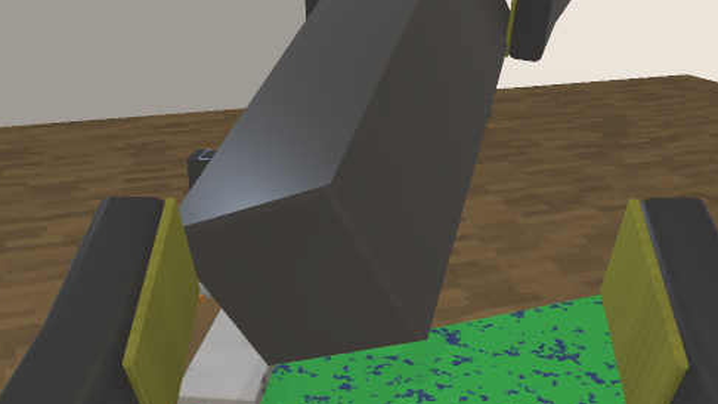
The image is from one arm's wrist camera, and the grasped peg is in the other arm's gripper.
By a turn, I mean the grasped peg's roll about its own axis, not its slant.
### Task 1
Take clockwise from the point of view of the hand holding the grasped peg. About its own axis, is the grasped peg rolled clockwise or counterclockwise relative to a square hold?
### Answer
clockwise
